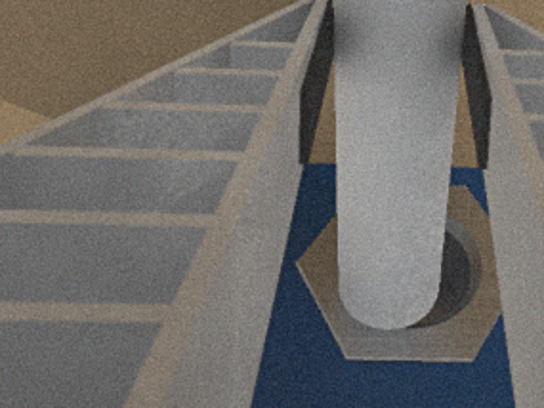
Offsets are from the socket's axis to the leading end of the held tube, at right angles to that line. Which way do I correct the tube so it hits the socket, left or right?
right

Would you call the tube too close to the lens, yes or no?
Yes

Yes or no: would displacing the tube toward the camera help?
No

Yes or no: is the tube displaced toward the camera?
Yes
